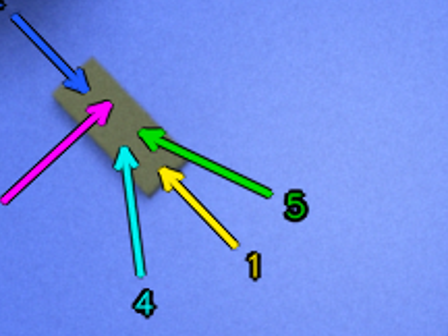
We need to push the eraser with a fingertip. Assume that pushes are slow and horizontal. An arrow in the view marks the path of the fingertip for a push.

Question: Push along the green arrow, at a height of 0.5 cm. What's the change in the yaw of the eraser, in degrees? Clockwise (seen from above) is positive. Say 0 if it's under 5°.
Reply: 0
